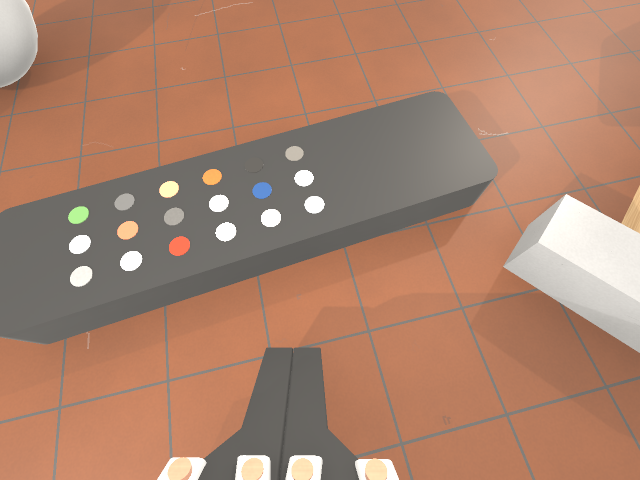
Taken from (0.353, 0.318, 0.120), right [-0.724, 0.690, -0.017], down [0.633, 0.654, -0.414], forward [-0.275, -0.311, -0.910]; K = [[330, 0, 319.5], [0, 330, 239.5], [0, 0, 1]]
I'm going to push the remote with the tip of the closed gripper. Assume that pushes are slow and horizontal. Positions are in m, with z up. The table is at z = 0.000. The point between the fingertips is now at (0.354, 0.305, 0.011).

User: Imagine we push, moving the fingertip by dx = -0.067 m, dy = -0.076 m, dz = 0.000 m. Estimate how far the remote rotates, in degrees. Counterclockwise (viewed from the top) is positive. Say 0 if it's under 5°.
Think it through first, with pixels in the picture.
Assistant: The push goes from (294, 358) to (292, 115).
In the picture, it goes mostly up.
The center of mass is at (256, 207).
The push's line passes right of the center of mass.
Pushing up, right of the center of mass, turns it counterclockwise.
Answer: 35
